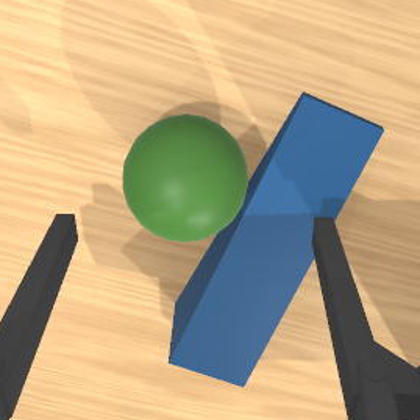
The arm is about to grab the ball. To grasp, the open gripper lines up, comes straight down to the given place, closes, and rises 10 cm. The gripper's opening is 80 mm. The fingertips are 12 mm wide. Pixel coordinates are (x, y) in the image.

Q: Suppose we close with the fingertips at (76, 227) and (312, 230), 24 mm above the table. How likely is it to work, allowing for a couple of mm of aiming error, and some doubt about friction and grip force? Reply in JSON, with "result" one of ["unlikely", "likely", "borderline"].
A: {"result": "unlikely"}
